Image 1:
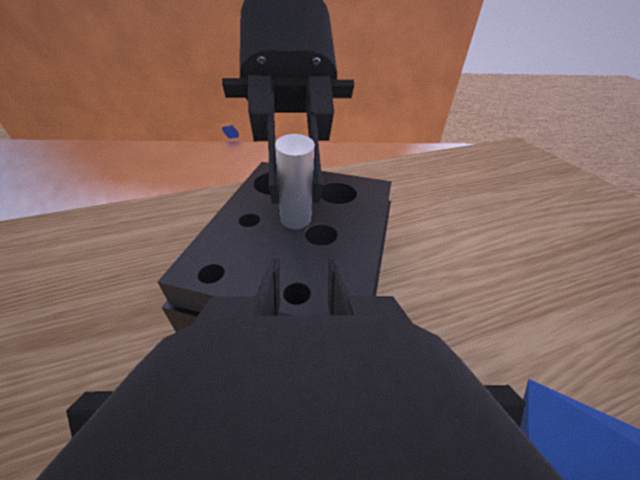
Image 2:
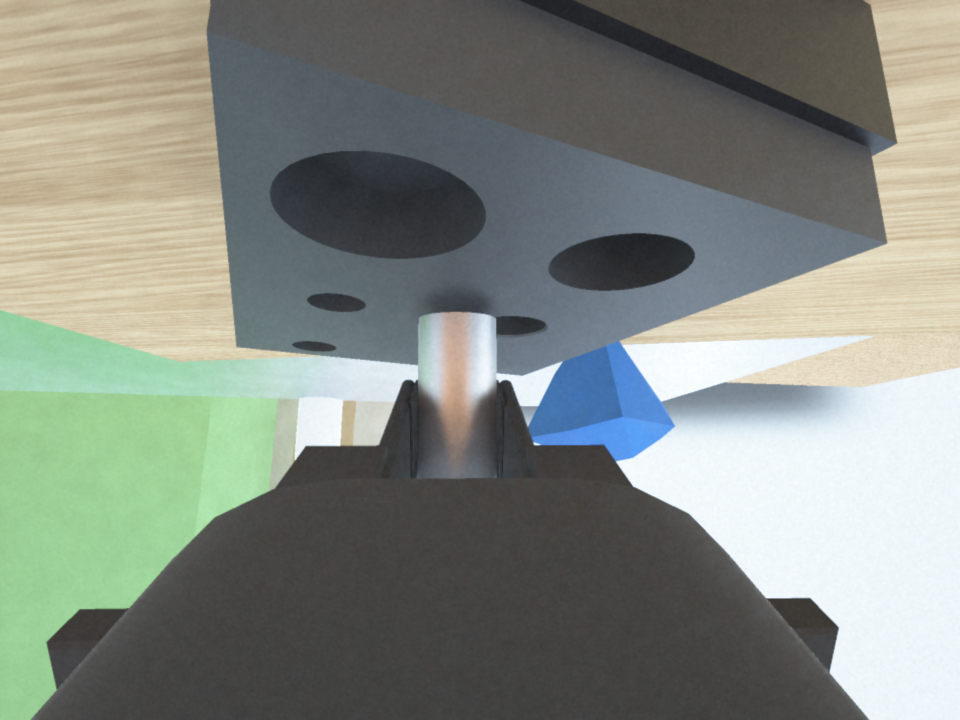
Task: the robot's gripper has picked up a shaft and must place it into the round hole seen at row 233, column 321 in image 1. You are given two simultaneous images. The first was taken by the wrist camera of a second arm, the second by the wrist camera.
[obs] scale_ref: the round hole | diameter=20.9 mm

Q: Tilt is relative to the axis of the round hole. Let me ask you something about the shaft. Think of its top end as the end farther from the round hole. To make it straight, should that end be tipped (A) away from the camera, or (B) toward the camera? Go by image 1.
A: A
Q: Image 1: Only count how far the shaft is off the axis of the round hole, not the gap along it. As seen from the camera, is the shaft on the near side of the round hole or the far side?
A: far
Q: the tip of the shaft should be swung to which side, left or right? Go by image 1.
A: right
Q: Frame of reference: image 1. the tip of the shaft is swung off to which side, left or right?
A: left
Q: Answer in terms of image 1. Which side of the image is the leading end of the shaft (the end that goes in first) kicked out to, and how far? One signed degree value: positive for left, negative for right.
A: 2°
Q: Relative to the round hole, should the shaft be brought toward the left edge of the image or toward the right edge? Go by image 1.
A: It should be brought toward the right edge.
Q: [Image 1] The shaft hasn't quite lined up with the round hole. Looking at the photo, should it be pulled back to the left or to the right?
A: It should be pulled back to the right.
